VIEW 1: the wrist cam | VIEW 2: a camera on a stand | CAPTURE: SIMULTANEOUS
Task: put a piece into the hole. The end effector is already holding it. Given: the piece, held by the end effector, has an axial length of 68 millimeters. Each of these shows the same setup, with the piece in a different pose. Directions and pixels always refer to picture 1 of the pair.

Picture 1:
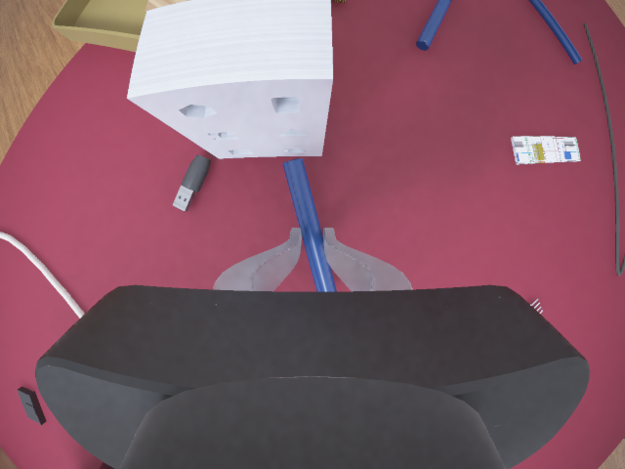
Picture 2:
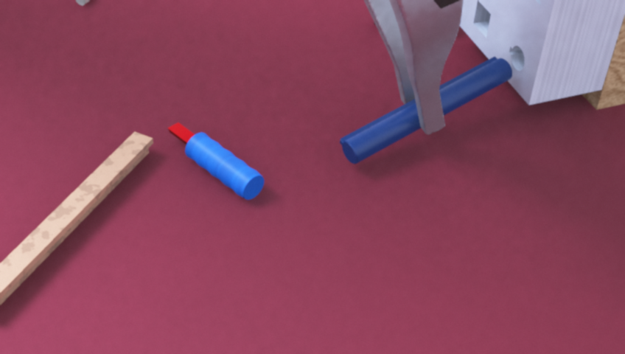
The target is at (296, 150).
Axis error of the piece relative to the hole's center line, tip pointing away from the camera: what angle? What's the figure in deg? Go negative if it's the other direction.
-6

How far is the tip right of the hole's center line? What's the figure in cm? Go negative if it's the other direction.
-0.11

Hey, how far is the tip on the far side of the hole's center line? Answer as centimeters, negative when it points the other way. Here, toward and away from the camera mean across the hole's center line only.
0.47

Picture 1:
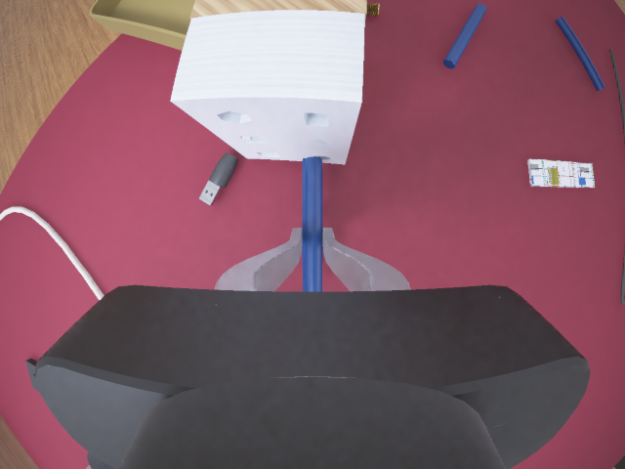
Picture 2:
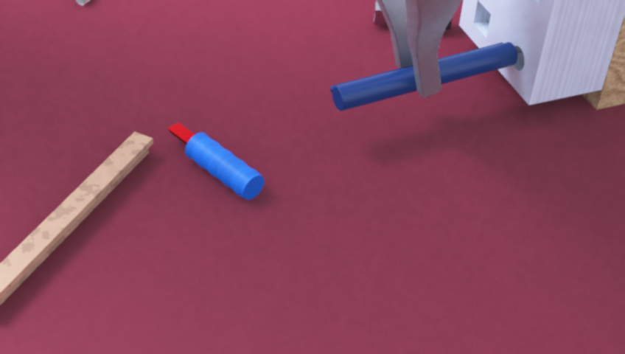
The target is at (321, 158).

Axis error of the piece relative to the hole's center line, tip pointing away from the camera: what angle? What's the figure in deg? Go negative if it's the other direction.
0

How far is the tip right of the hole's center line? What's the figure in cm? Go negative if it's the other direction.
-0.37

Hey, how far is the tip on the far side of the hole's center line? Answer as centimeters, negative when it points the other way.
0.06

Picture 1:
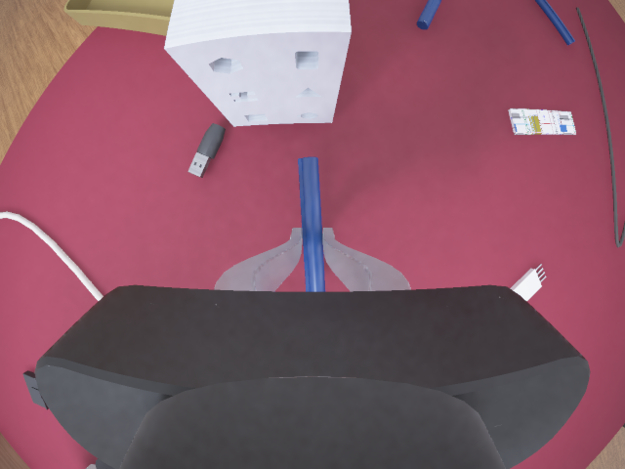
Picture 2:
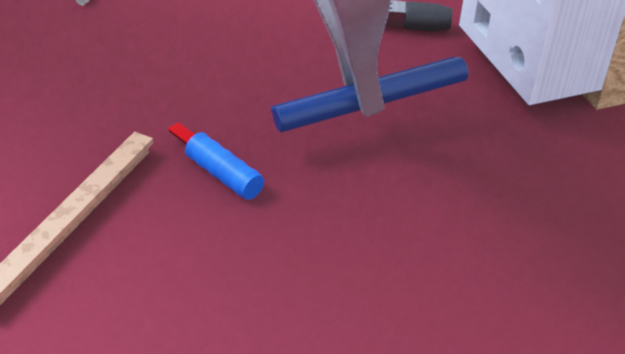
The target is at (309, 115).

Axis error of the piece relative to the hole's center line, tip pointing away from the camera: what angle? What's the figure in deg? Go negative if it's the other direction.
-3

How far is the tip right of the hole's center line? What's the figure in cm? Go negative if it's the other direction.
-0.01

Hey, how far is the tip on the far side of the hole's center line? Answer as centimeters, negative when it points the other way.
0.00

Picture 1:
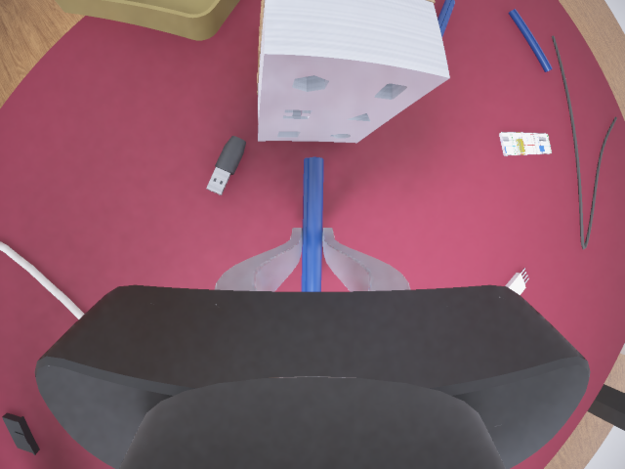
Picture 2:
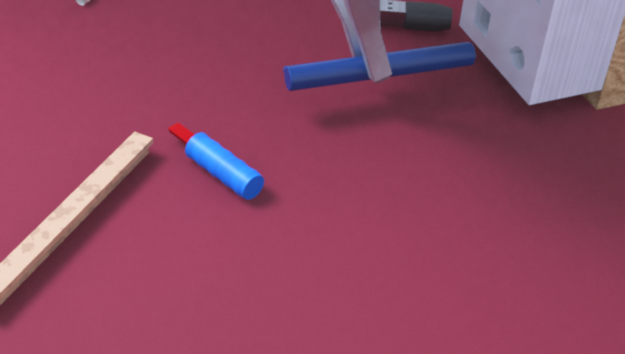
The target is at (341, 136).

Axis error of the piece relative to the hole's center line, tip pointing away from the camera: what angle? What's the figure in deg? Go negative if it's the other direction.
2

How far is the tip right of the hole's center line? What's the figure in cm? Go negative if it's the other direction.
-1.34

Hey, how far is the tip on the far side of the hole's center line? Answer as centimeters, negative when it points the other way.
0.09

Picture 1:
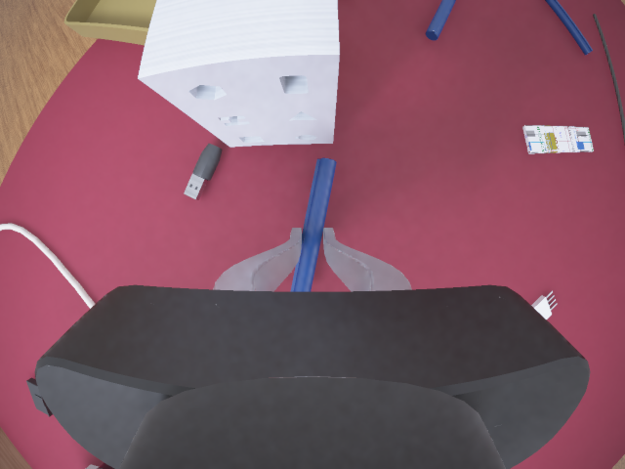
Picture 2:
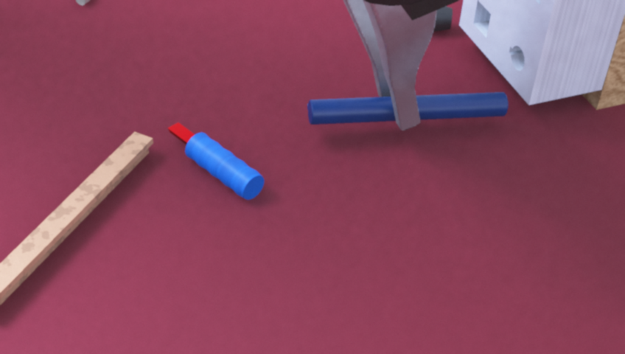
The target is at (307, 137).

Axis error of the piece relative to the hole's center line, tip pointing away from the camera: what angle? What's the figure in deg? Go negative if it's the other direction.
2

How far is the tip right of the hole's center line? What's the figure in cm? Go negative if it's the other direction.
1.00

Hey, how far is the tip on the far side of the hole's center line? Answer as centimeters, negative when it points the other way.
1.06

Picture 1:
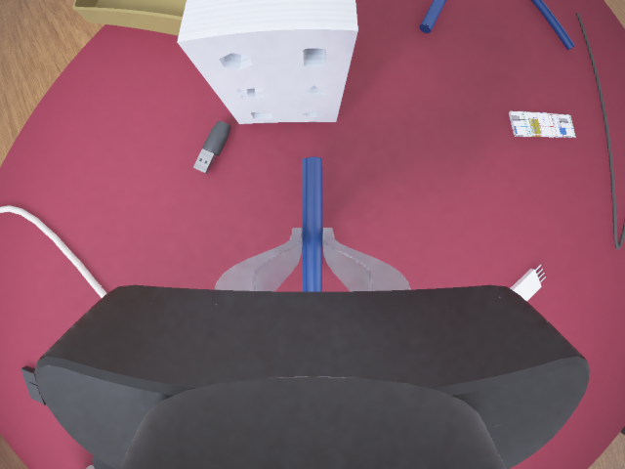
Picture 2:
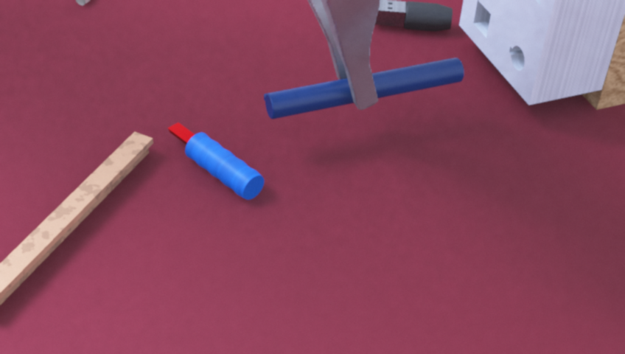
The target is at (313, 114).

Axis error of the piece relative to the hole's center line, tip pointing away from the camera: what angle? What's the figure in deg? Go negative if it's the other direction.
0

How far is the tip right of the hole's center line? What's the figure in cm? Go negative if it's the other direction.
0.00

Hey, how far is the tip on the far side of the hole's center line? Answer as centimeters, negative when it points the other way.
0.00
